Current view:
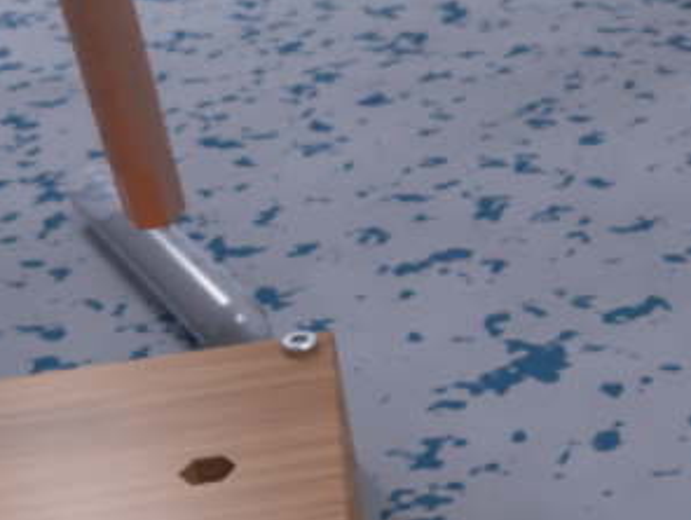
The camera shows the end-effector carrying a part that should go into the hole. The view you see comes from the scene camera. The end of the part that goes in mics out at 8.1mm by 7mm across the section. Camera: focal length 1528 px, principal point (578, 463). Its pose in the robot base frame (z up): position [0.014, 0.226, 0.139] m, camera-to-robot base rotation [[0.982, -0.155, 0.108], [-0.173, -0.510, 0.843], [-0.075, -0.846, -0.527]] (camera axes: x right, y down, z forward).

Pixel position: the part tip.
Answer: (156, 213)
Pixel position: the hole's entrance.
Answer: (207, 470)
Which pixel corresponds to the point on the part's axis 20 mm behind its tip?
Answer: (121, 90)
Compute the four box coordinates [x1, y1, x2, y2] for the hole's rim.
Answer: [179, 455, 235, 485]
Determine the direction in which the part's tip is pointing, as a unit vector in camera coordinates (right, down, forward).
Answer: [-0.01, 0.61, 0.79]
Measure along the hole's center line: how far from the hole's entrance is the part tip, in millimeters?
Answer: 39.7 mm
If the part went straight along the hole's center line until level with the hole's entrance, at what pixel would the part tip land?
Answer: (216, 468)
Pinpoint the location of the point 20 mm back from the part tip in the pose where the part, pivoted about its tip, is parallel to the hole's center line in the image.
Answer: (120, 62)
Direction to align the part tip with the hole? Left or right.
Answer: left
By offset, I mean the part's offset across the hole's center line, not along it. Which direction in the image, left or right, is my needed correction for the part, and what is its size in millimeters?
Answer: Left, 1.3 mm
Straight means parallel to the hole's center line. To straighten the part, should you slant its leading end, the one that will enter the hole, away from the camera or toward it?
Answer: toward
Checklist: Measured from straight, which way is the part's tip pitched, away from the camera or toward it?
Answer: The tip is pitched 21° away from the camera.
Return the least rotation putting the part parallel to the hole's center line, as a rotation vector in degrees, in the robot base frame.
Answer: [-21, -1, 0]
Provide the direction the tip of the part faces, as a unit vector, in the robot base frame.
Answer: [-0.02, 0.36, -0.93]
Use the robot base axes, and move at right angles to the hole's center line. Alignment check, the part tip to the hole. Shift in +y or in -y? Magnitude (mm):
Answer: 0.0 mm
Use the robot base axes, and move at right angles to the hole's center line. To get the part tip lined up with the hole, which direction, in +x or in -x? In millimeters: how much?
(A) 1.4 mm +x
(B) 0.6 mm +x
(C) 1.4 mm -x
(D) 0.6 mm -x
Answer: C
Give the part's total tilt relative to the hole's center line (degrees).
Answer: 21
